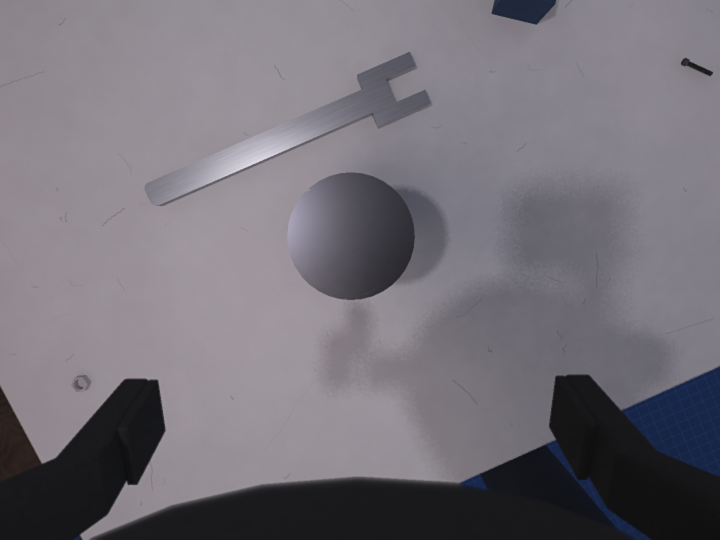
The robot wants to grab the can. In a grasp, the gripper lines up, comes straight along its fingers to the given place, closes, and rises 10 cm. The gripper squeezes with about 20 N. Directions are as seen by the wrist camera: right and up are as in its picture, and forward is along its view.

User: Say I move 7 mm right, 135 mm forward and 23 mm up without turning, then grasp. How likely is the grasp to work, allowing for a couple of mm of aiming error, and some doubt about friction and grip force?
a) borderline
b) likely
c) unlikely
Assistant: c

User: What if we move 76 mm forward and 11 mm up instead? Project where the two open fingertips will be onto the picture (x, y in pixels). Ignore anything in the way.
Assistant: [238, 322] and [478, 320]

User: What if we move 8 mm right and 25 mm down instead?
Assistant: [196, 516] and [584, 512]
